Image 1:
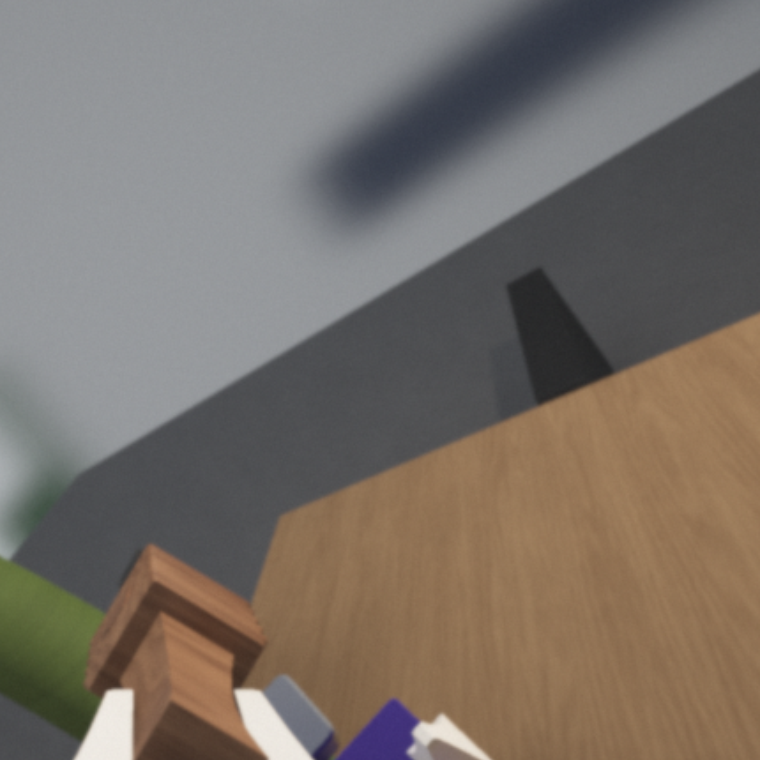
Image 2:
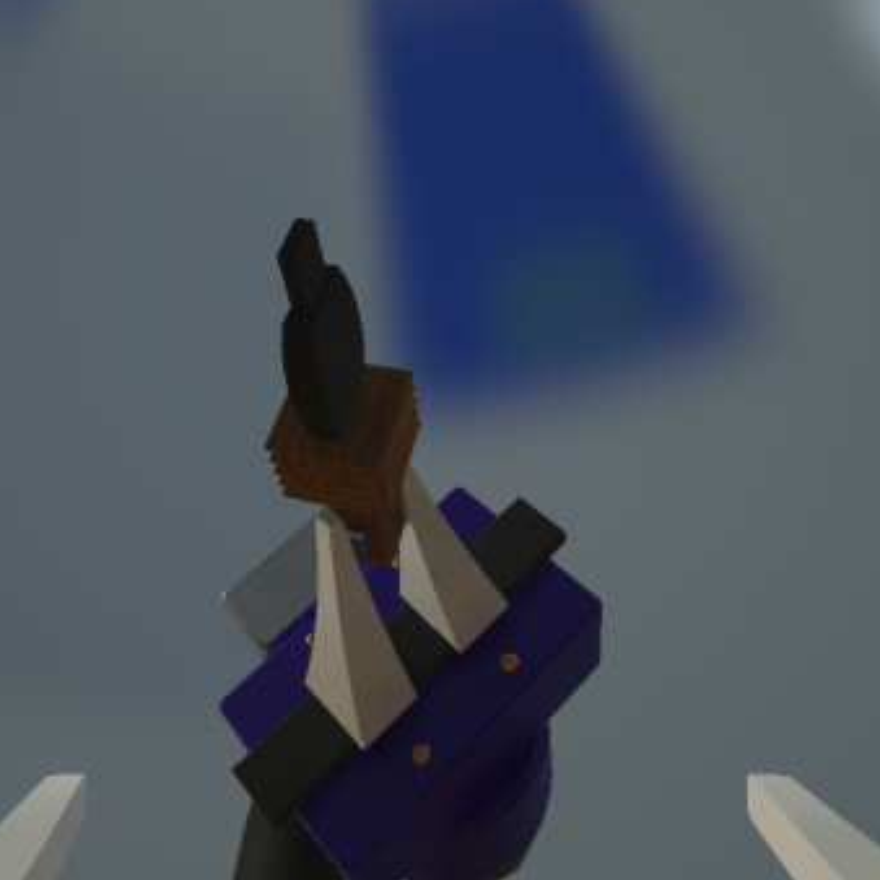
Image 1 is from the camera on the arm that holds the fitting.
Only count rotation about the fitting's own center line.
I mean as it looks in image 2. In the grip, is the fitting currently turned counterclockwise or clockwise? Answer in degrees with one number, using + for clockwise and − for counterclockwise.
-31
